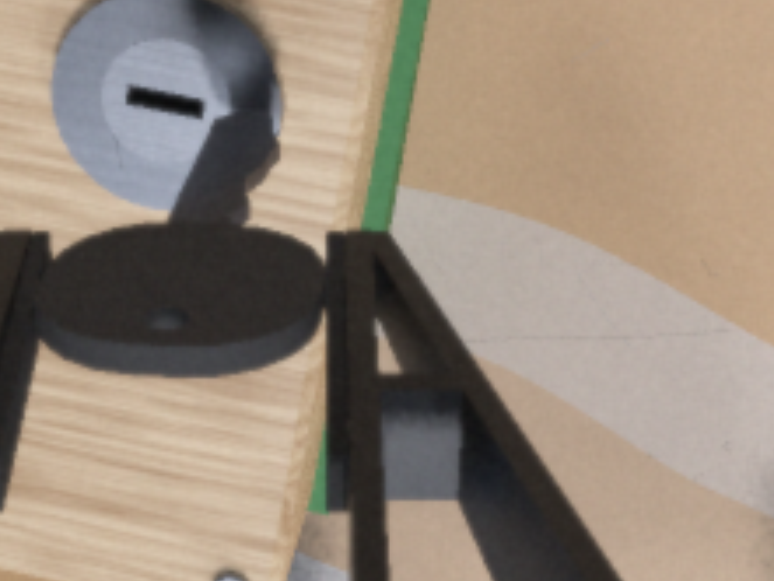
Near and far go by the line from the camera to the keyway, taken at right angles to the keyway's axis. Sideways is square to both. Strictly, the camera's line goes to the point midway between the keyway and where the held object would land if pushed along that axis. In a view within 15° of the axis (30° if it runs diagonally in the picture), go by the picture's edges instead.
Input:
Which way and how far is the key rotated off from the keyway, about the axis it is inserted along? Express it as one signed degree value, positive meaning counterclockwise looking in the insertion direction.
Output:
+9.5°
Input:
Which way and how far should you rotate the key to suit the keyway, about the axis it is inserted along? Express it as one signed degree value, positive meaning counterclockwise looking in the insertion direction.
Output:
-9.5°
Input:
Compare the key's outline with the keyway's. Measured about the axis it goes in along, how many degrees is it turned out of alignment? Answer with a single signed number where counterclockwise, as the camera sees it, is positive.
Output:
+9.5 degrees
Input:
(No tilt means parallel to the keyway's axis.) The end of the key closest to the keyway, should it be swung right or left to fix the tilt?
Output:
It should be swung right.
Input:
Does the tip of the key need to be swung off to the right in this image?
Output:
Yes.
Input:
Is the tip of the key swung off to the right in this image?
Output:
No.
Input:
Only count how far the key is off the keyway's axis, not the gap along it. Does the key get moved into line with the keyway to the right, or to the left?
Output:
left
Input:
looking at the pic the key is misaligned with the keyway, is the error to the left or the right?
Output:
to the right
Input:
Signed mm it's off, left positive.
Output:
-9 mm
